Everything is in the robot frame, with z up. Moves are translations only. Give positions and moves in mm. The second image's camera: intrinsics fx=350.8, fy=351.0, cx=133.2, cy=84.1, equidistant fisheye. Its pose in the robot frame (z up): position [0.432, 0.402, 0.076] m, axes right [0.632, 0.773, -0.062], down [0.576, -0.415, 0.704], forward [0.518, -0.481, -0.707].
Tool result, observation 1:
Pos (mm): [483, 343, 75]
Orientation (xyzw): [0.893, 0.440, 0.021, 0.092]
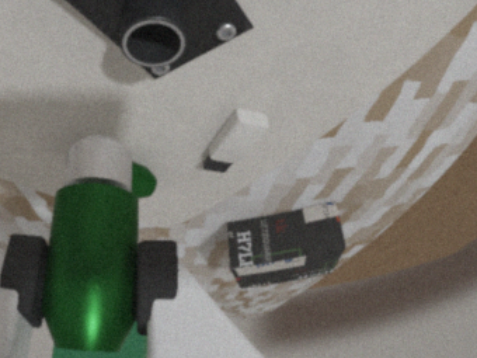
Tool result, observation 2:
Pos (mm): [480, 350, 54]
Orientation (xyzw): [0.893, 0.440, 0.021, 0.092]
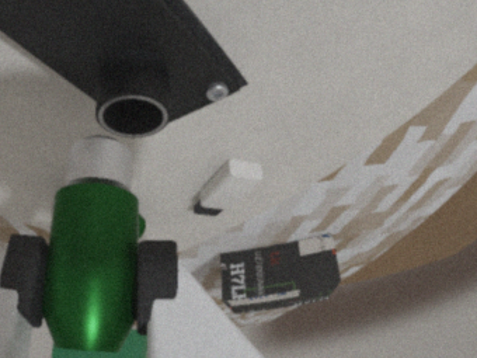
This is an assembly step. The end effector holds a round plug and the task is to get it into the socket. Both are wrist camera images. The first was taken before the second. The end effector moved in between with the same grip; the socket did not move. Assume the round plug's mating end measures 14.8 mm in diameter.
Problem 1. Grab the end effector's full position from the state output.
[480, 350, 54]
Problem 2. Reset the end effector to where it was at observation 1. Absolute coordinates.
[483, 343, 75]
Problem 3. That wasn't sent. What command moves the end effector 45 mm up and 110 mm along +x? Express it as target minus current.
[110, 0, 45]
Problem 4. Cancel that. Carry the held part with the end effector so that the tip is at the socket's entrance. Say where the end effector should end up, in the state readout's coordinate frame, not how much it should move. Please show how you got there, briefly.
Now at [480, 350, 54]
Move by [4, 6, -9]
x: 480 + 4 = 484
y: 350 + 6 = 356
z: 54 - 9 = 45
Final answer: [484, 356, 45]
